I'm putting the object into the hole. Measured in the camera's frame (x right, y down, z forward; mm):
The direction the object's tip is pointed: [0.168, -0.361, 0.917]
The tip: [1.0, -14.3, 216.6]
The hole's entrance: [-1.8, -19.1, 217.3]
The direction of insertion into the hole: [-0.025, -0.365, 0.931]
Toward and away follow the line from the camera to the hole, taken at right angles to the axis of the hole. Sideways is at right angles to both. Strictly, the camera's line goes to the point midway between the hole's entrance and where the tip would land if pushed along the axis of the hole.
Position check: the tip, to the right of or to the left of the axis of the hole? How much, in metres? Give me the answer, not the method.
0.002 m right
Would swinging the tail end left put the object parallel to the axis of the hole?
No
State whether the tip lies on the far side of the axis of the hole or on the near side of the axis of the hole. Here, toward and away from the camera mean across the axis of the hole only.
Far side
